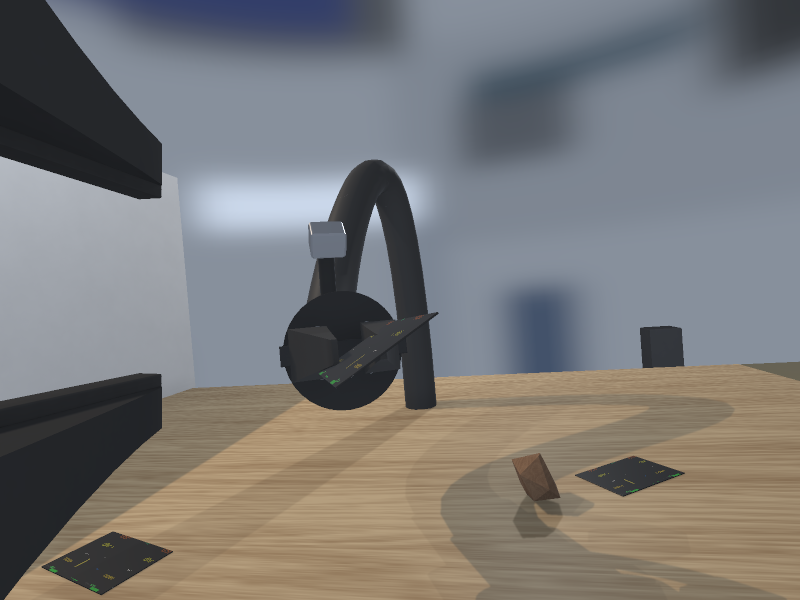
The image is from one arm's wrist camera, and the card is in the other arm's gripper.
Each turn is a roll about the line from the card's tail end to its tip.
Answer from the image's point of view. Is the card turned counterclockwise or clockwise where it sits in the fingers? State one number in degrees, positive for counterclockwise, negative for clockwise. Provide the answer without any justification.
29

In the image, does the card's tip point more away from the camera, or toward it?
Toward

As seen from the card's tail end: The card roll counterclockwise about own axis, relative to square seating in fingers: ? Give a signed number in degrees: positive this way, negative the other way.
-29
